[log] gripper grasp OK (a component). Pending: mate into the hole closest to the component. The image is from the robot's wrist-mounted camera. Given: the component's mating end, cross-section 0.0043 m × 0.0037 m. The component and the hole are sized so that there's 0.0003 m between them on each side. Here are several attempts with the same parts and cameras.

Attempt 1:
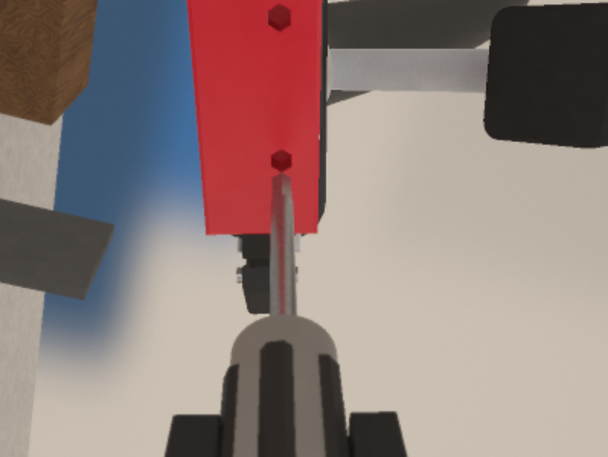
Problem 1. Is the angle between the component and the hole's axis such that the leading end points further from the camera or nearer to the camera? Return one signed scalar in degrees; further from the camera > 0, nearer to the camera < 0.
0
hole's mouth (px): (281, 161)
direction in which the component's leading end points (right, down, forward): [-0.02, -0.61, 0.79]
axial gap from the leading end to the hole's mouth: 10 mm

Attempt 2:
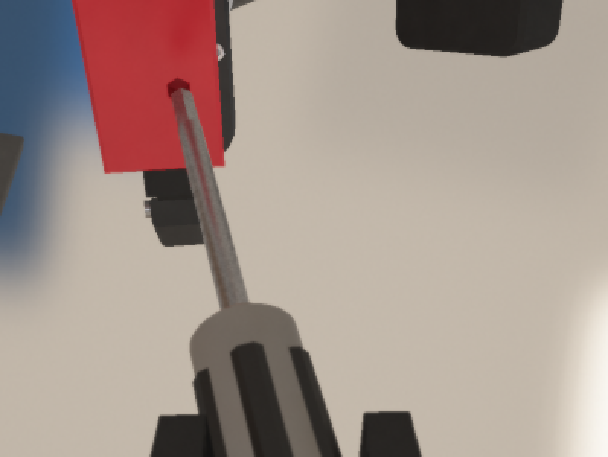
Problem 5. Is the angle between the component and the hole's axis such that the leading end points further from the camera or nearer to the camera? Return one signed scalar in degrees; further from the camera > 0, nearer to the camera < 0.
-7
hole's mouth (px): (178, 90)
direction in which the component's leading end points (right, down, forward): [-0.23, -0.77, 0.59]
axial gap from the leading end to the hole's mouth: 12 mm

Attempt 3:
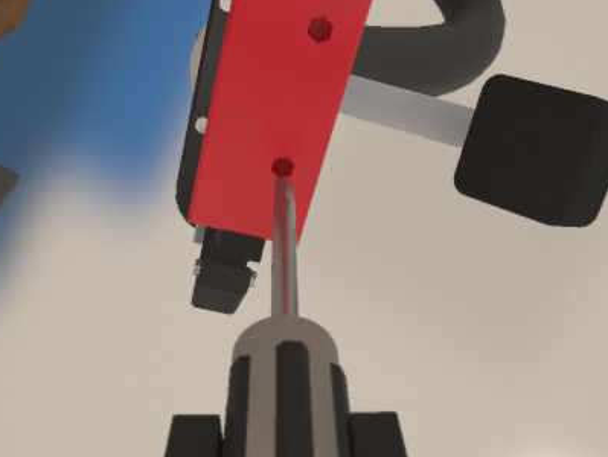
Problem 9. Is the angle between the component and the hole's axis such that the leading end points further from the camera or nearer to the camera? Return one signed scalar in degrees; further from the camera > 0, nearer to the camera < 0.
0
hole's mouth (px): (282, 168)
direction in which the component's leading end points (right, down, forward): [-0.02, -0.60, 0.80]
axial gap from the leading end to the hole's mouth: 8 mm

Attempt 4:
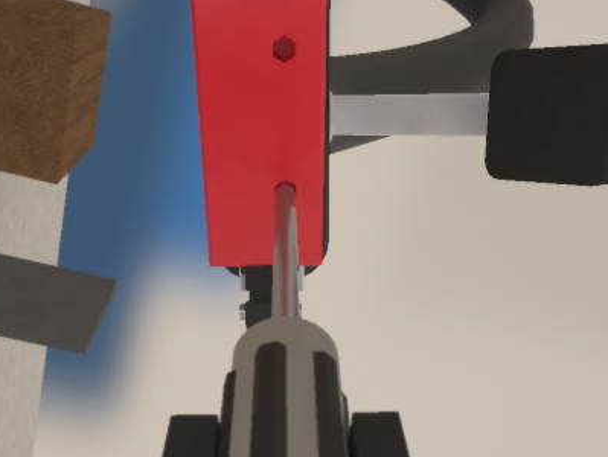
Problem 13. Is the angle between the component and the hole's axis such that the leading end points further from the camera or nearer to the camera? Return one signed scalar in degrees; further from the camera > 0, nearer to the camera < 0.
-2
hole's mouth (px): (285, 191)
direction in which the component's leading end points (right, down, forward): [-0.01, -0.58, 0.81]
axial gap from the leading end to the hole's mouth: 6 mm

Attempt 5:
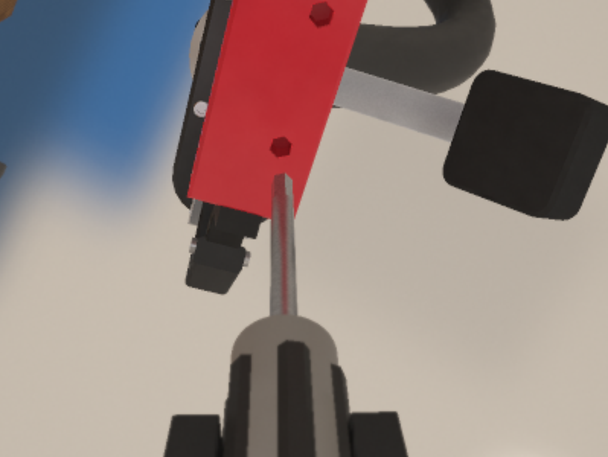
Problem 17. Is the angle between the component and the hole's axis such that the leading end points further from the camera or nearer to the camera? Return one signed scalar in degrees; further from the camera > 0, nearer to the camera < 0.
0
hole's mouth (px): (280, 147)
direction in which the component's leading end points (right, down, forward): [-0.02, -0.61, 0.79]
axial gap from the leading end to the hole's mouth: 18 mm

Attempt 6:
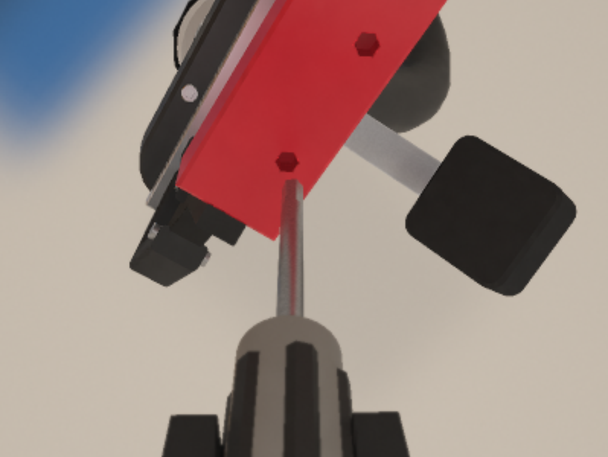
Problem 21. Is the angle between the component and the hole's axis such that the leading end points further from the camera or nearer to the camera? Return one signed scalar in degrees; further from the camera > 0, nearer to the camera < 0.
1
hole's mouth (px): (287, 162)
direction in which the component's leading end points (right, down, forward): [0.01, -0.60, 0.80]
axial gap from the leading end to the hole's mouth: 10 mm

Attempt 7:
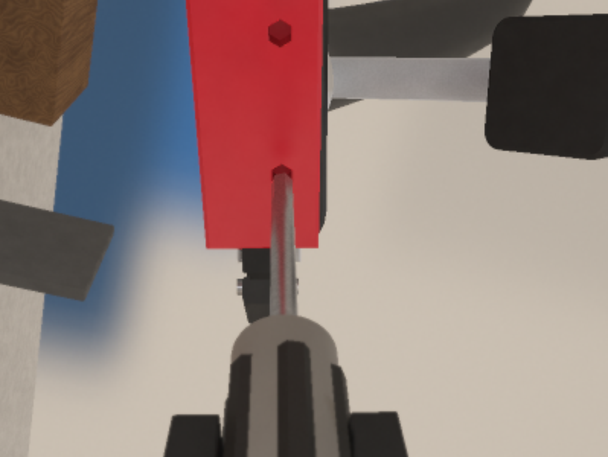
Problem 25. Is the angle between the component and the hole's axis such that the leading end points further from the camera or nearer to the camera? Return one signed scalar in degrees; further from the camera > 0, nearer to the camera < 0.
0
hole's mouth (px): (281, 176)
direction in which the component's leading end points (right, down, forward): [-0.02, -0.61, 0.79]
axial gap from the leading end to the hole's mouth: 8 mm

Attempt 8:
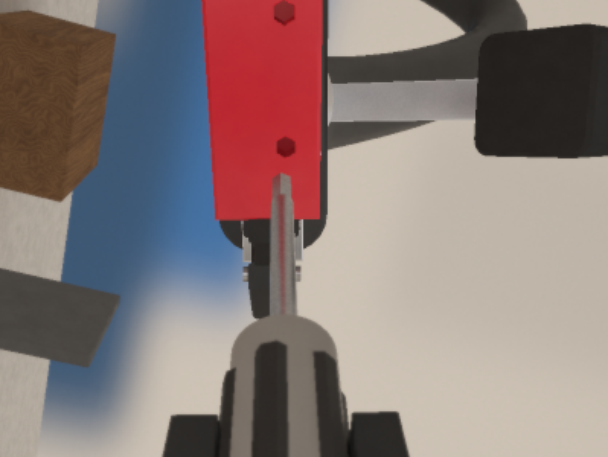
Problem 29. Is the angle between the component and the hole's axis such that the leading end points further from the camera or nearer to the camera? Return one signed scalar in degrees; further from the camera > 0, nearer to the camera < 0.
-6
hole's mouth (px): (285, 147)
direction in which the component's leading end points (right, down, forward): [-0.02, -0.61, 0.79]
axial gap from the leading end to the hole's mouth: 25 mm
